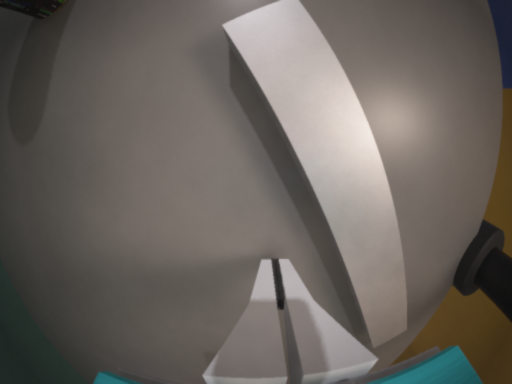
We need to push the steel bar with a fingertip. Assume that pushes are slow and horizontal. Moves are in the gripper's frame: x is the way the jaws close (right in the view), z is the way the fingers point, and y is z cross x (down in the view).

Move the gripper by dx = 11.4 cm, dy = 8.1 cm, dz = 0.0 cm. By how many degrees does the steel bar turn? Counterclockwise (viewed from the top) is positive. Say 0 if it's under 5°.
12
